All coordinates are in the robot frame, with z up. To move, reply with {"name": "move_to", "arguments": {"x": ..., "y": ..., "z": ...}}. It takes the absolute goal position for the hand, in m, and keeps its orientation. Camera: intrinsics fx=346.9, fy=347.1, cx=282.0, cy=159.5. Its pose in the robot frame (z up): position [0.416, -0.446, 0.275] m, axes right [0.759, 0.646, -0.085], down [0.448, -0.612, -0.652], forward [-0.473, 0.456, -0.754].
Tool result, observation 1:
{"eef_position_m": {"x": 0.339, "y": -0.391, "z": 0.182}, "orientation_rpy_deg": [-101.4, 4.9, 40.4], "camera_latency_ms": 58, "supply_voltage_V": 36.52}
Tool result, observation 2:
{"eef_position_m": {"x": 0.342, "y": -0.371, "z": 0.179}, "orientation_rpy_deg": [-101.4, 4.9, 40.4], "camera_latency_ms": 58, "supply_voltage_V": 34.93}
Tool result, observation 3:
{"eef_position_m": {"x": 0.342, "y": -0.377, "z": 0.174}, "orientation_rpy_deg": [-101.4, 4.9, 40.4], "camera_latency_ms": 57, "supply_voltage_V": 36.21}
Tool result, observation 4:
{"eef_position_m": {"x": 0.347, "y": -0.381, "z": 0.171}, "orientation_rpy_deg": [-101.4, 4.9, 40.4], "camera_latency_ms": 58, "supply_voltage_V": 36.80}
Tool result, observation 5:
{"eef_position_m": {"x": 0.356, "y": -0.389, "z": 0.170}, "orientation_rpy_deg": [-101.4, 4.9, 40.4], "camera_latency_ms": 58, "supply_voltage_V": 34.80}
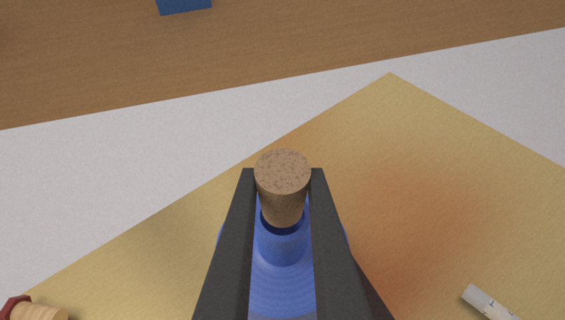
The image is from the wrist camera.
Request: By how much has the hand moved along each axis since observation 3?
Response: {"x": 0.014, "y": -0.012, "z": -0.004}
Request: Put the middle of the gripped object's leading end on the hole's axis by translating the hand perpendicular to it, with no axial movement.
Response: {"name": "move_to", "arguments": {"x": 0.356, "y": -0.389, "z": 0.170}}
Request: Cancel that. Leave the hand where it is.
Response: {"name": "move_to", "arguments": {"x": 0.356, "y": -0.389, "z": 0.170}}
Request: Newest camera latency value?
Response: 58 ms
